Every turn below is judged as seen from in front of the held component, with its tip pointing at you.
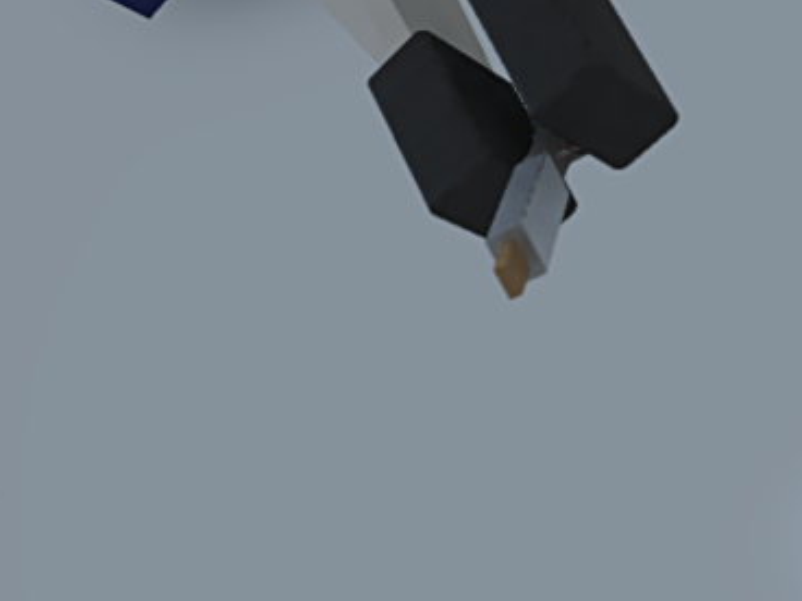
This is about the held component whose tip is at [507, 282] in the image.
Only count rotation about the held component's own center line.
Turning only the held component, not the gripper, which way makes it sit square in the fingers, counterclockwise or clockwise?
Counterclockwise
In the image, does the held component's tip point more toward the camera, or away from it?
Toward
